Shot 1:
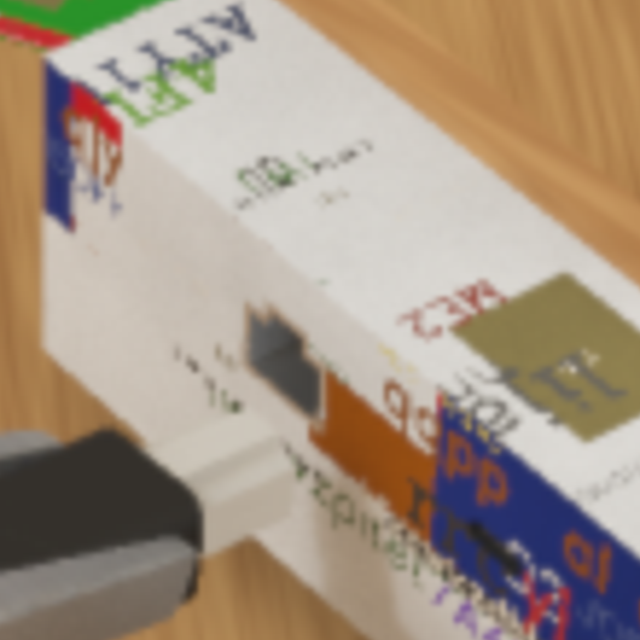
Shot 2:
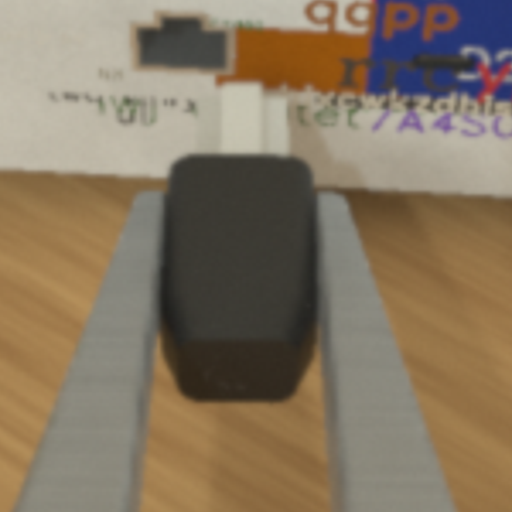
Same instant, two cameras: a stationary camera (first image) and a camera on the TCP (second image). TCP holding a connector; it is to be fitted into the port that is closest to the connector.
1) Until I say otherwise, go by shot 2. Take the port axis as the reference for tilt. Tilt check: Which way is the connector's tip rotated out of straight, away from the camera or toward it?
The tip is rotated 5° away from the camera.
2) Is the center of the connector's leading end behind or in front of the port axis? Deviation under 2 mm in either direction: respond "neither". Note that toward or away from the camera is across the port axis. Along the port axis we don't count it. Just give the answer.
neither
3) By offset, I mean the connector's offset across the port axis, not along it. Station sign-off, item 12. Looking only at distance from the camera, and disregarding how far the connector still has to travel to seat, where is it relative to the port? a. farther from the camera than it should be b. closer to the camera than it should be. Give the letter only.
a
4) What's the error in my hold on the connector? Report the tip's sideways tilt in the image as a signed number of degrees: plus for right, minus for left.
-3°
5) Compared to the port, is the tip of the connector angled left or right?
Left.
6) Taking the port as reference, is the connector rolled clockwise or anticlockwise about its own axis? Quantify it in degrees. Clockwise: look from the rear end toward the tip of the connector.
0 degrees
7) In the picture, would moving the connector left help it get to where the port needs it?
Yes
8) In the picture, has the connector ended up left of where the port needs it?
No
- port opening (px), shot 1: (284, 366)
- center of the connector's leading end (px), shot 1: (259, 461)
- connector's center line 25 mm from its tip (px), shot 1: (75, 547)
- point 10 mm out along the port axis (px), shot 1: (209, 403)
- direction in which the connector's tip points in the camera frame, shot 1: [0.77, -0.43, 0.46]
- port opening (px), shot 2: (182, 48)
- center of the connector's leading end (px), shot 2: (241, 114)
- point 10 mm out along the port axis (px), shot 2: (175, 101)
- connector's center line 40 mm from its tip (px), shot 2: (238, 353)
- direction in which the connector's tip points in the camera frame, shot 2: [0.00, -0.65, 0.76]
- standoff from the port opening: 9.9 mm
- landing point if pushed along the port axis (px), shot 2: (246, 62)
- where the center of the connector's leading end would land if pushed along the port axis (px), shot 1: (334, 425)
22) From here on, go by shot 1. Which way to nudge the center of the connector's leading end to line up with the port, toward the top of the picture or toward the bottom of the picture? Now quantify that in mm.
up, 7.7 mm
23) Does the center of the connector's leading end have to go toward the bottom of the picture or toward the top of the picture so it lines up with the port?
up
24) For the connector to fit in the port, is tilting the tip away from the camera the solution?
No
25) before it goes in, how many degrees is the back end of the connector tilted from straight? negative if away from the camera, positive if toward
+6°
